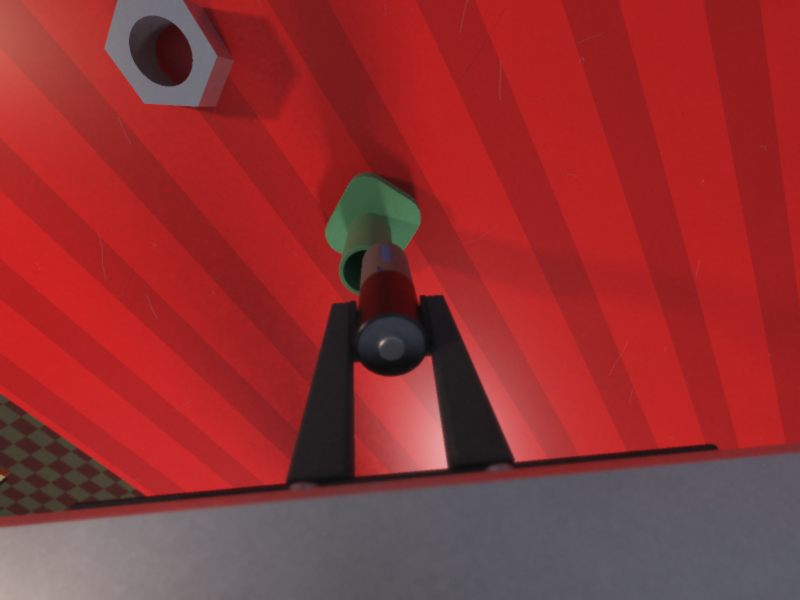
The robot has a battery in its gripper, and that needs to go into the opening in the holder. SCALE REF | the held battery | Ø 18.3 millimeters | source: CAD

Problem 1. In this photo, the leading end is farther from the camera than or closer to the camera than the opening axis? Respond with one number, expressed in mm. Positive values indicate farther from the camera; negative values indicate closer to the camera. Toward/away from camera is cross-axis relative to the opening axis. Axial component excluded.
-4
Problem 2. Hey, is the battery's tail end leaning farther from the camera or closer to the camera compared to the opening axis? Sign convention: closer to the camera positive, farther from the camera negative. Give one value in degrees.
3.3
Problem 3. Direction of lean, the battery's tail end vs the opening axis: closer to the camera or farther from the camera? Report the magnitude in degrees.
3.3° closer
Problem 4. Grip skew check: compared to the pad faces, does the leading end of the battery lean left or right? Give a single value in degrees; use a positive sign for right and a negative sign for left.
0.0
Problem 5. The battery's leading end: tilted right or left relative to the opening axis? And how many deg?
0.9° left
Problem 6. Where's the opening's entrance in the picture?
(366, 272)
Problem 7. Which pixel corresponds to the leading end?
(385, 263)
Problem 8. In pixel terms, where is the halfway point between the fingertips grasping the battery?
(388, 306)
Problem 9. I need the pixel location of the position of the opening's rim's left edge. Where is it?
(343, 271)
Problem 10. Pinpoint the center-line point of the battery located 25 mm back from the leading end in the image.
(386, 287)
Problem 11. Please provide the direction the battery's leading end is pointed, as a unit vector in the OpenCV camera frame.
[-0.06, -0.40, 0.91]
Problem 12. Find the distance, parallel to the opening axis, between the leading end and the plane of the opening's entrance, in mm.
1 mm
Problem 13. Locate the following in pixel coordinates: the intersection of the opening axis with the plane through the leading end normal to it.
(366, 272)
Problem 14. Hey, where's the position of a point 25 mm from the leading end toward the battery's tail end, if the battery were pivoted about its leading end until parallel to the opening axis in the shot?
(385, 290)
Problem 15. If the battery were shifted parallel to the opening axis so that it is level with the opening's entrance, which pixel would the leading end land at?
(385, 263)
